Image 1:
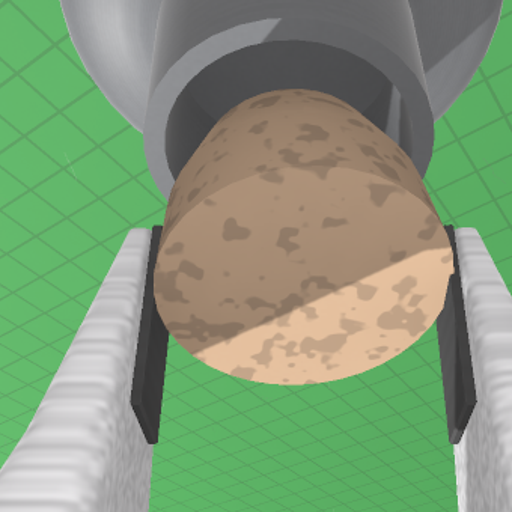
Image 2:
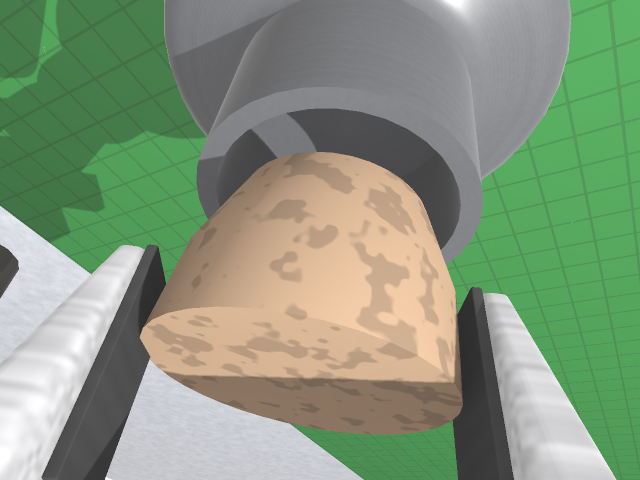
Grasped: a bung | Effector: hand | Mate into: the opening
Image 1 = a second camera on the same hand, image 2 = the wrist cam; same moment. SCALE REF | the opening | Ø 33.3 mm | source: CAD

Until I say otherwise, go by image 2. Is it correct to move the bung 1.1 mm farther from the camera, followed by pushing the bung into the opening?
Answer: No. Tilt the bung's back end 2.7° right and 5.6° closer to the camera, pivoting on its leading end. Then make that move, and slide it straight in.
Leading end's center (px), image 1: (290, 173)
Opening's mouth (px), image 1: (289, 153)
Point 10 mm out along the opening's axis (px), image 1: (291, 205)
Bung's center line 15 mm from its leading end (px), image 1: (299, 247)
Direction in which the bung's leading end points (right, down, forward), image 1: [-0.08, -0.76, 0.64]
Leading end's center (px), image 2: (333, 218)
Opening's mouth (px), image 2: (335, 210)
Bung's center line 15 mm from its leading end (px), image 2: (311, 320)
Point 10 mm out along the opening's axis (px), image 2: (326, 268)
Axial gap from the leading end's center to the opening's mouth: 2.6 mm
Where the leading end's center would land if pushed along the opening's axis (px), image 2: (335, 204)
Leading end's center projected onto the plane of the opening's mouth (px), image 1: (290, 160)
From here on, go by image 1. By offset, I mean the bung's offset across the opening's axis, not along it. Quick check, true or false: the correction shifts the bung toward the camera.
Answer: True
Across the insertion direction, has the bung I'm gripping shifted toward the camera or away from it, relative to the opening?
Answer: It has shifted away from the camera.
